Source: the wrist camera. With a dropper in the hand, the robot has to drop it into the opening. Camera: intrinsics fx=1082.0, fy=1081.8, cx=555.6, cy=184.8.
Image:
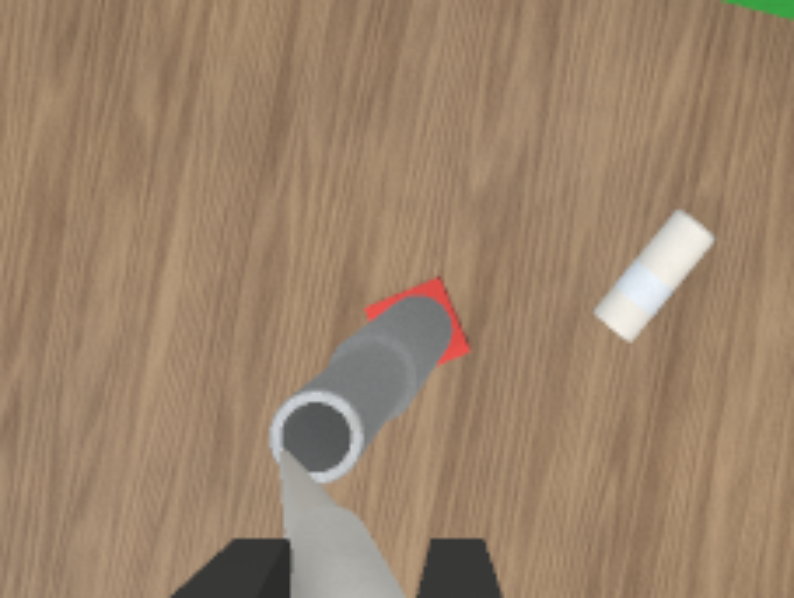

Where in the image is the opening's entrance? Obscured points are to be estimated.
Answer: (316, 437)
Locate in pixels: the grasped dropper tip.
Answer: (284, 455)
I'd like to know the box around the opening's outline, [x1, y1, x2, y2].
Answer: [280, 402, 351, 472]
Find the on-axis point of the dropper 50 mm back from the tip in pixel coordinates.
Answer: (321, 541)
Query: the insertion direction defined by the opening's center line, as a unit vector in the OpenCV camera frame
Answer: [0.00, 0.00, 1.00]
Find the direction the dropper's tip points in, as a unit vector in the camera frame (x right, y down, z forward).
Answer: [-0.33, 0.01, 0.94]
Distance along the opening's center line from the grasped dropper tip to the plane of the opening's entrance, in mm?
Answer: 2 mm
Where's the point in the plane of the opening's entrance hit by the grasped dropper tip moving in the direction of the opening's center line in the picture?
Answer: (287, 452)
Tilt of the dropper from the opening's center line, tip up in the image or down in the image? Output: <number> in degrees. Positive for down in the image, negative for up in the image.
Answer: 0.8
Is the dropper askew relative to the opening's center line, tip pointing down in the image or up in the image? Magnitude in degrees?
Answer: down, 0.8°
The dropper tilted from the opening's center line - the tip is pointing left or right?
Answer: left
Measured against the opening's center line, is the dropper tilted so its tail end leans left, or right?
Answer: right
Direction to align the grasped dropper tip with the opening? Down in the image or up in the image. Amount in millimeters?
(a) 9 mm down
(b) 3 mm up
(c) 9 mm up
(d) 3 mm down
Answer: b
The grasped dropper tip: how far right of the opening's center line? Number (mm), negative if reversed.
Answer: -5
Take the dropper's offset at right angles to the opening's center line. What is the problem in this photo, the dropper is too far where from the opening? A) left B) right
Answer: A
